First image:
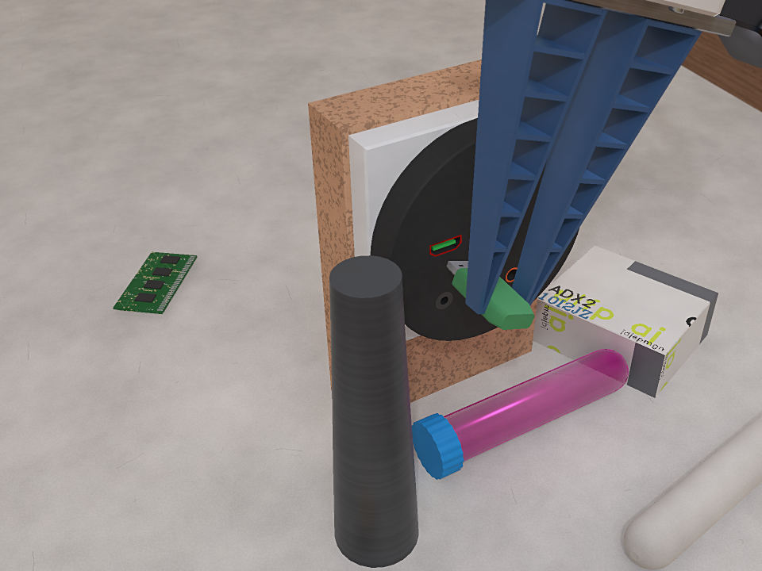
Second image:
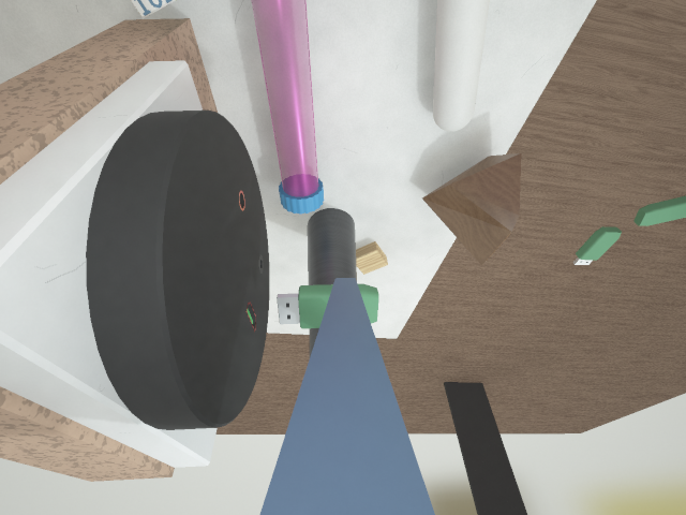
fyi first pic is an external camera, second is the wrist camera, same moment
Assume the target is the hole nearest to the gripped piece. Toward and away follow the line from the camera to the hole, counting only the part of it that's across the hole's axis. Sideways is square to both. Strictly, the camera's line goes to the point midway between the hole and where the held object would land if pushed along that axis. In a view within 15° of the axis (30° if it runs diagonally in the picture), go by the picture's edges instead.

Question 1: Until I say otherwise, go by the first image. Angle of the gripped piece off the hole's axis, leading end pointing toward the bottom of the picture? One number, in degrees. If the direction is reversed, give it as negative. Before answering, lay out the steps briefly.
Leading end at (459, 265)
30 mm back along its center line: (500, 304)
If it were straight, that would be at (502, 302)
The difference has a component of 3.1 px toward the bottom of the picture
At about 2.54 px/mm, that's 3.1 / 2.54 = 1.2 mm
Its tail end leans asin(1.2 / 30) = 2° that way, so its leading end points toward the top of the picture
Answer: -2
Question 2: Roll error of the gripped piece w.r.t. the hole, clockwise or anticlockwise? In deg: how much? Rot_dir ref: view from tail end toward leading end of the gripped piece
clockwise, 19°
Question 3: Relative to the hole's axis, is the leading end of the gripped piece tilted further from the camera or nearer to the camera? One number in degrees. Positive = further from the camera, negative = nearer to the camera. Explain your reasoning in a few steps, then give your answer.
If it were straight, the gripped piece would be seen about 48° from end-on
It's seen about 47° from end-on
Its tail end leans 48 - 47 = 1° nearer to the camera, so its leading end points further from the camera
Answer: 1
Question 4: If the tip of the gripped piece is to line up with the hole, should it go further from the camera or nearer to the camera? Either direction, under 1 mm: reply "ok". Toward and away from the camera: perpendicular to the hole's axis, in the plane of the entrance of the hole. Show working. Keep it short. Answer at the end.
The first image: leading end at (459, 265), hole at (445, 246)
The second image: leading end at (278, 308), hole at (251, 315)
Let g be the gap along the axis, d the offset away from the first image's camera, and s the offset downward in the first image
s ≈ 2.0 mm
In the first image it looks 9.6 mm out along the axis: 0.72 g + 0.69 d = 9.6
In the second image it looks -2.7 mm across the axis (down is positive): -0.99 d - 0.12 s = -2.7
Solving: g = 11.0 mm, d = 2.5 mm
Answer: nearer
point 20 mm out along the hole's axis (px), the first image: (472, 269)
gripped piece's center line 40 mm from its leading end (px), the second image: (371, 305)
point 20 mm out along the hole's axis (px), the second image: (299, 313)
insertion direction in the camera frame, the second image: [-1.00, 0.04, -0.02]
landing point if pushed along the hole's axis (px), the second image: (253, 309)
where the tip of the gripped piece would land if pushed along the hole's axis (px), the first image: (445, 252)
